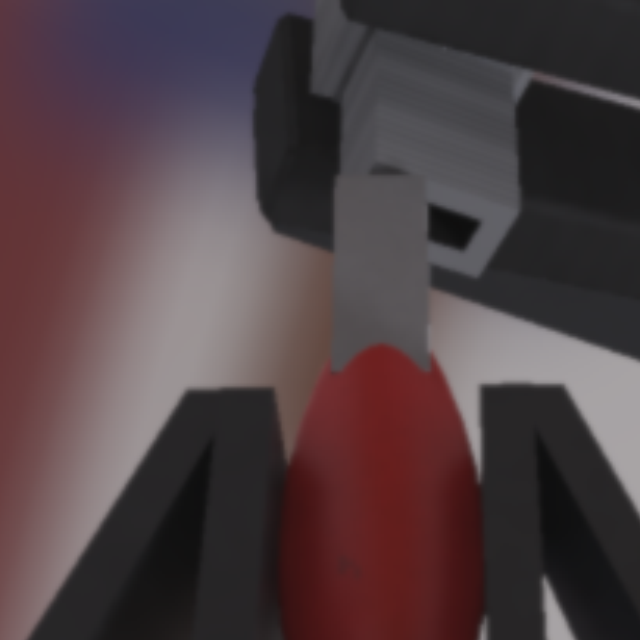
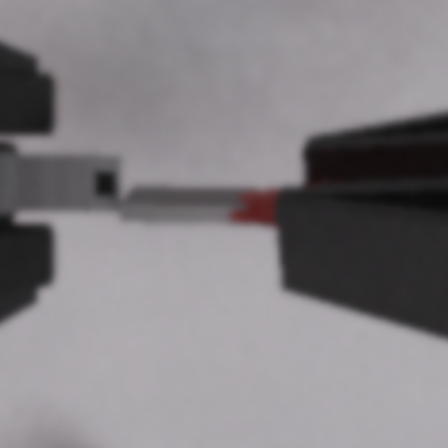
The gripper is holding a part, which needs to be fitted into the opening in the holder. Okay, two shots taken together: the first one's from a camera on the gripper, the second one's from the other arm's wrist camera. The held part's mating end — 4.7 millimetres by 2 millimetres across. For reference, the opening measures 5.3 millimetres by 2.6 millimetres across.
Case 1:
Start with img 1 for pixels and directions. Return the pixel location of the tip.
(381, 188)

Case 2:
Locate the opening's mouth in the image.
(428, 222)

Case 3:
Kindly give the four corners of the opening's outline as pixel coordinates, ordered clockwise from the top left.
(392, 190), (483, 220), (463, 252), (374, 223)

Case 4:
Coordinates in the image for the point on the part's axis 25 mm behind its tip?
(382, 579)

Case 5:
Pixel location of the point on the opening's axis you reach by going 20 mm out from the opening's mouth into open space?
(431, 513)

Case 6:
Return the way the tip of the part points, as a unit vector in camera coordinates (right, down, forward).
[-0.10, -0.81, 0.58]

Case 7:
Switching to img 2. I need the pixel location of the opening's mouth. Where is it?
(105, 184)

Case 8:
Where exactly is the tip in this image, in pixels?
(126, 203)

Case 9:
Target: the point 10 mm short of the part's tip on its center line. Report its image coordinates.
(219, 205)

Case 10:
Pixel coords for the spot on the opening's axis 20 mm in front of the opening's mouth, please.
(301, 187)

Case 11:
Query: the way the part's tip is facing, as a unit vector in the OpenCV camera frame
[-0.98, -0.01, 0.21]

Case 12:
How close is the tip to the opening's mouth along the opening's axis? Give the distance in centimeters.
0.1 cm

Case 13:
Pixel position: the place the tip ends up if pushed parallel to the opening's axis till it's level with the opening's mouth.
(118, 203)

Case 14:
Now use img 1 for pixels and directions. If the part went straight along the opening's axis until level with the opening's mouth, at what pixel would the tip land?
(381, 176)

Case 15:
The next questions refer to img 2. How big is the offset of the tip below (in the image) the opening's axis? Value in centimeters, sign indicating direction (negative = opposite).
0.2

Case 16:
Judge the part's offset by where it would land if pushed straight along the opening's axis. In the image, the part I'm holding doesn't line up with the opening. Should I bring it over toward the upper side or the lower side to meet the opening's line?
upper

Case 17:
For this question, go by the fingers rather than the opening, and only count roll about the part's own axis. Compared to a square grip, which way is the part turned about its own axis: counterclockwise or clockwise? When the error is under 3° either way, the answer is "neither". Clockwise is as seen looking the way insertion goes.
neither

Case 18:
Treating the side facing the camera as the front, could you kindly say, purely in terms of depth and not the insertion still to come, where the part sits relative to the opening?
Behind it

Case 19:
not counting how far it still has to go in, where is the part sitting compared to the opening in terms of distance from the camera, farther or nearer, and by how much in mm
farther, 4 mm

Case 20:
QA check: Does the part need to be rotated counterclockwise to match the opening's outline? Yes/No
No

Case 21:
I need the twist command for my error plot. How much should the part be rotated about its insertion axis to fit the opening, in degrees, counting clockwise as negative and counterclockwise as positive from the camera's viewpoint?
-24.9°
